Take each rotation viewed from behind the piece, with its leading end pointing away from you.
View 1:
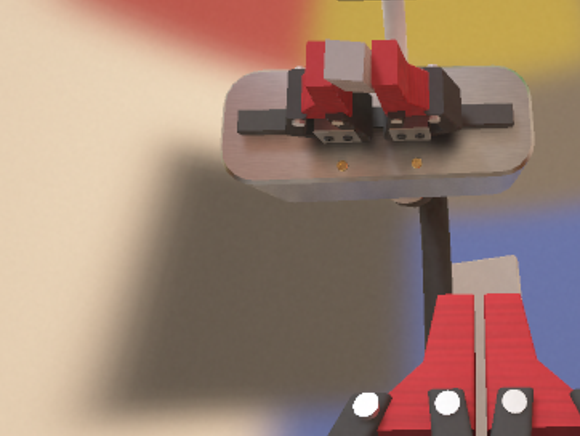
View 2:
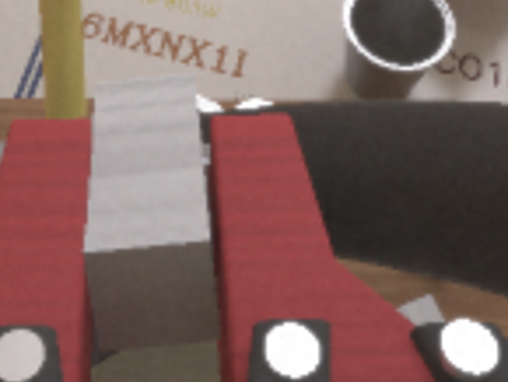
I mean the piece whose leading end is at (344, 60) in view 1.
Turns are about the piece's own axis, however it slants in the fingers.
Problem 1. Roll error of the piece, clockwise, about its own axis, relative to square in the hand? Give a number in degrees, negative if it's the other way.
-6

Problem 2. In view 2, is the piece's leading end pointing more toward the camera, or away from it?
away

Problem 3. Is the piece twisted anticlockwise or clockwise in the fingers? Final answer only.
anticlockwise
